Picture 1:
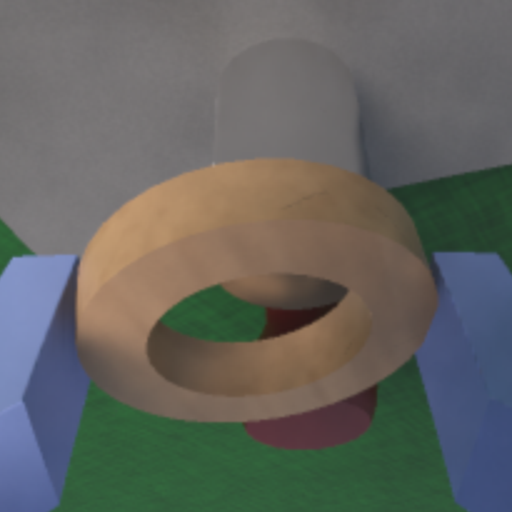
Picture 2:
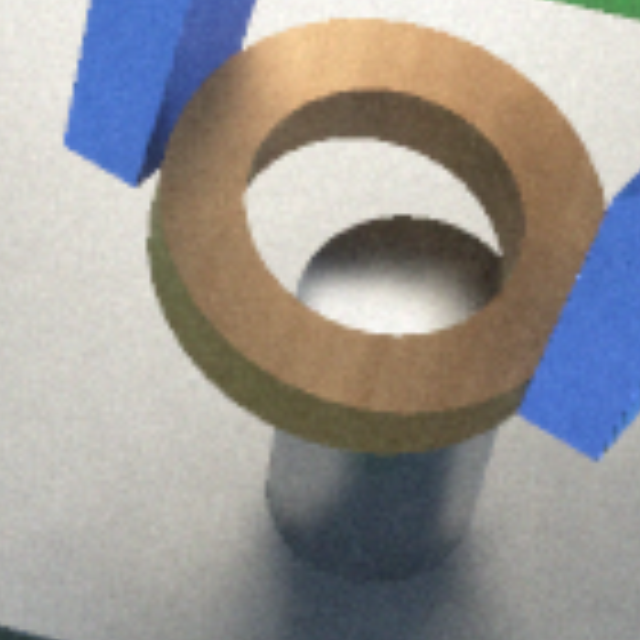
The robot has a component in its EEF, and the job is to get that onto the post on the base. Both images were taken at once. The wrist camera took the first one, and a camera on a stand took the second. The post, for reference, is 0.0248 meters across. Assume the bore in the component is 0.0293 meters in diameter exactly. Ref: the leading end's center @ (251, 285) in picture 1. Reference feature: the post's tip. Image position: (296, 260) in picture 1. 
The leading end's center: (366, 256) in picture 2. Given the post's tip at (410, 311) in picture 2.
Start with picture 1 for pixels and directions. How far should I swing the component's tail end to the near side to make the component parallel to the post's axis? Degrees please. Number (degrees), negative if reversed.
0.0
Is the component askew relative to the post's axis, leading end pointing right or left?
Left
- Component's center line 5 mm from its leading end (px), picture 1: (256, 315)
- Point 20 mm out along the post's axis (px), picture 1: (302, 386)
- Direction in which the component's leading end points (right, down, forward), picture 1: [-0.13, -0.85, 0.52]
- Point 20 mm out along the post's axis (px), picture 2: (434, 200)
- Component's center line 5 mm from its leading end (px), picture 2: (376, 232)
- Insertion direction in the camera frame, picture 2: [0.00, 0.43, 0.90]
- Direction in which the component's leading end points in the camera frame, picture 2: [-0.10, 0.37, 0.93]
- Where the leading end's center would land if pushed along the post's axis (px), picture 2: (361, 281)
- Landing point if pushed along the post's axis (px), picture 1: (251, 259)
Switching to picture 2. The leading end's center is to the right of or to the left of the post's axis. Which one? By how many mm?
6 mm left
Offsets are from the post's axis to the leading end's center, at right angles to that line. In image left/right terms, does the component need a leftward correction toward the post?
No
